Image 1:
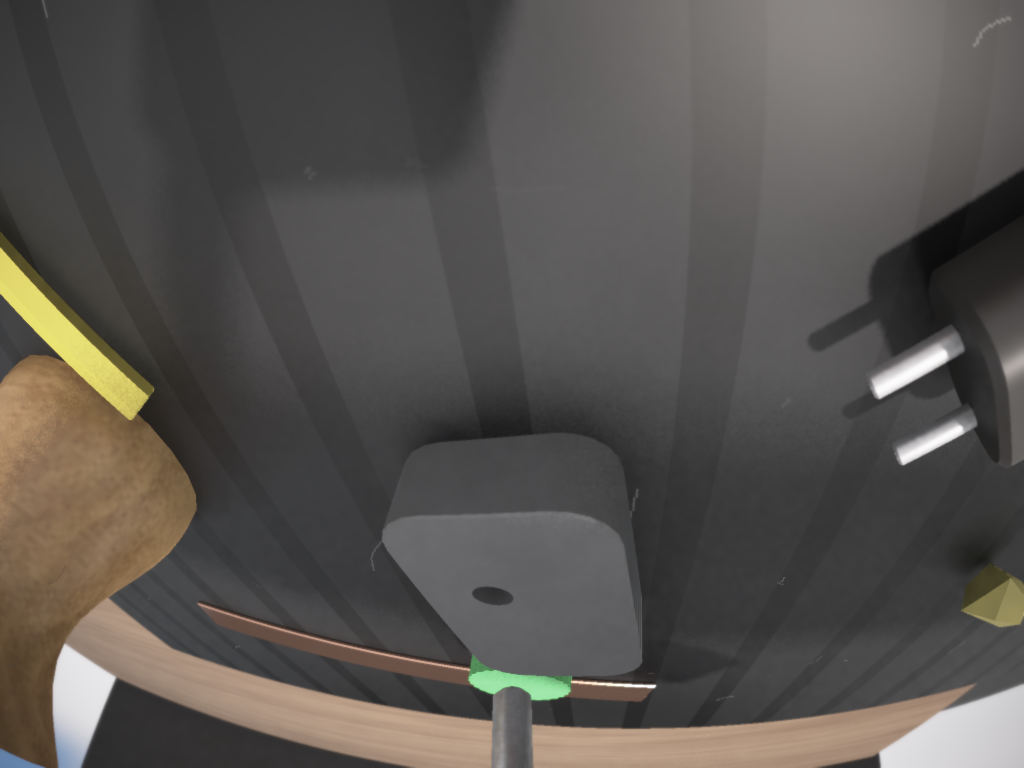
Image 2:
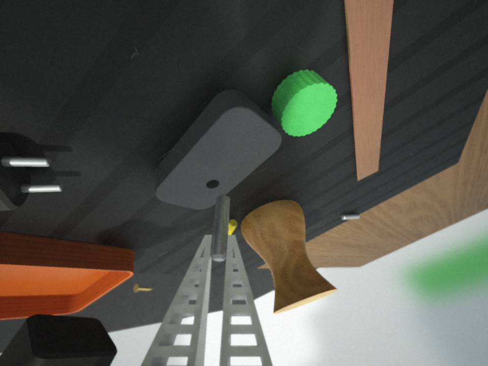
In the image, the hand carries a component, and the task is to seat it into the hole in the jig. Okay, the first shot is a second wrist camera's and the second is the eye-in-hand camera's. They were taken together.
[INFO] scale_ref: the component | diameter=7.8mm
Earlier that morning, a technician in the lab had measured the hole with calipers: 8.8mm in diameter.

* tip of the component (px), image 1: [512, 692]
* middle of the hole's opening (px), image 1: [492, 596]
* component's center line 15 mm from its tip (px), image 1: [512, 755]
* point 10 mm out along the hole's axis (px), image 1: [485, 639]
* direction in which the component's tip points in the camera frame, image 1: [0.00, -0.45, 0.89]
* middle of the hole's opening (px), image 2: [212, 184]
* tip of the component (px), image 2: [223, 196]
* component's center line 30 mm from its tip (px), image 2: [219, 248]
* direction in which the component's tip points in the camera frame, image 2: [0.00, -0.79, 0.62]
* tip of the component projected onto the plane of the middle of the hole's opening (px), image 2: [217, 173]
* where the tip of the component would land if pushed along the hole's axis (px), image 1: [522, 615]
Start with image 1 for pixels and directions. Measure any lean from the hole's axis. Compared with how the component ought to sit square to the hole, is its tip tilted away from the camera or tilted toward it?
Away from the camera
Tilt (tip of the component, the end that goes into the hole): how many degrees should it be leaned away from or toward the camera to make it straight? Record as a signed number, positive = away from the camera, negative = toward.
-15°
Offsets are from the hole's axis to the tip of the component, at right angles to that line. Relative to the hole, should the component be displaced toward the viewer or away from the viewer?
Toward the viewer
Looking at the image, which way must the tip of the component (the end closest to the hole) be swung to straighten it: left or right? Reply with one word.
right
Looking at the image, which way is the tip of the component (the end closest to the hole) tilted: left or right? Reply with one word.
left
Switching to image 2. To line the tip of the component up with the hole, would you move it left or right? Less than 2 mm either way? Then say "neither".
left
